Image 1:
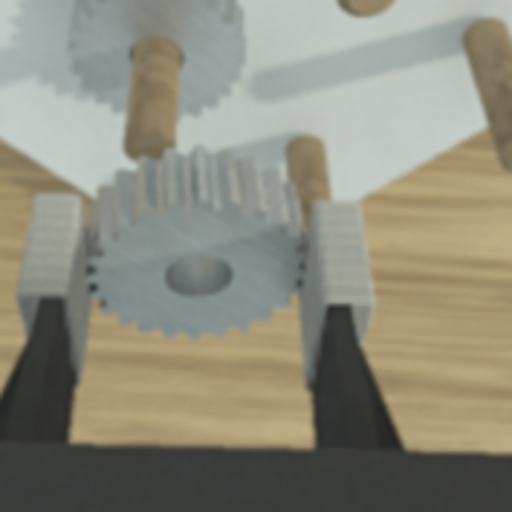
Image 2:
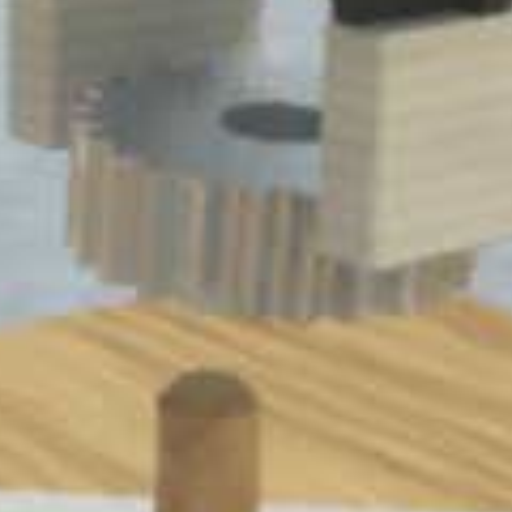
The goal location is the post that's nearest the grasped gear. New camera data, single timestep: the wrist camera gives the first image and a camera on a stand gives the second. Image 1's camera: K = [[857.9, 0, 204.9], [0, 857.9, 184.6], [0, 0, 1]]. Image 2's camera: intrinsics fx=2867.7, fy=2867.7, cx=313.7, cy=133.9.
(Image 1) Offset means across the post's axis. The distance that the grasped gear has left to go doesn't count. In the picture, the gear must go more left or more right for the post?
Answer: More left
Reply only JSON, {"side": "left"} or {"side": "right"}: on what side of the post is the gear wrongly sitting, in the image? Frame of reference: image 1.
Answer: {"side": "right"}
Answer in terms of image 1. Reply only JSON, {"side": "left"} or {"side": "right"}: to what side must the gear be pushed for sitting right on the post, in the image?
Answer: {"side": "left"}
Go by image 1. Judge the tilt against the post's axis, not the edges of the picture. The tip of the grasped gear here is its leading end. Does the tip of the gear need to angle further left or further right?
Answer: Further right
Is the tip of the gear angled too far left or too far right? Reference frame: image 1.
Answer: Too far left
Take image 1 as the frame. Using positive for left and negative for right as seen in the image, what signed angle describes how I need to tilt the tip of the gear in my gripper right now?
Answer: -4°
